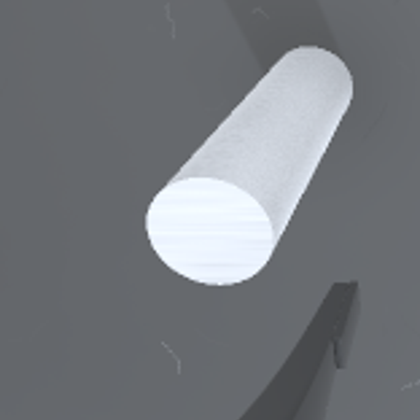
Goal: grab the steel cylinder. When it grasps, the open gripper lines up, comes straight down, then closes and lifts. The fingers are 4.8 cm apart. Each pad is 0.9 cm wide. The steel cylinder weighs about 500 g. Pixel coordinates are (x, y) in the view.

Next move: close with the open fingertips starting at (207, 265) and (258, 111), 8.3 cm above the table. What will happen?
It's held firmly, and lifts cleanly.
